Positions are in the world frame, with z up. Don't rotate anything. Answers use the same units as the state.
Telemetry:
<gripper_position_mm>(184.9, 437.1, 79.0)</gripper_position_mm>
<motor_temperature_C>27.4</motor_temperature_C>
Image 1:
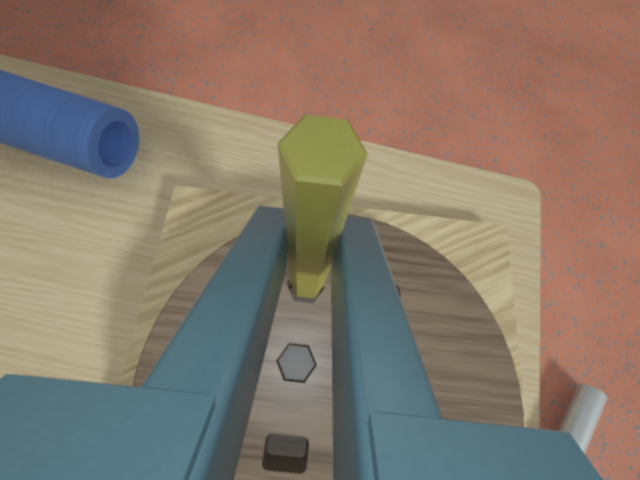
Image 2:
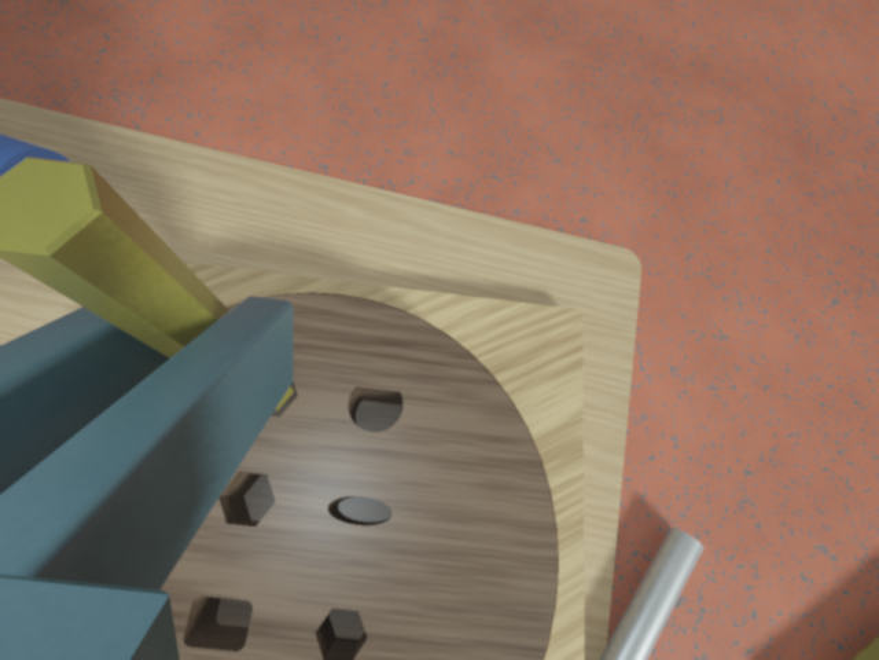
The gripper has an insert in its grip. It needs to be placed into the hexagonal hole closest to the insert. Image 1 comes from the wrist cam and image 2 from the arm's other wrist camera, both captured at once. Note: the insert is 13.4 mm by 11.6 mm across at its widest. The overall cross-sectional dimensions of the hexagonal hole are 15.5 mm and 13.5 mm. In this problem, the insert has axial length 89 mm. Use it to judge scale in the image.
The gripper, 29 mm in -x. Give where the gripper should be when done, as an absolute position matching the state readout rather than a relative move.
(155.9, 437.1, 79.0)
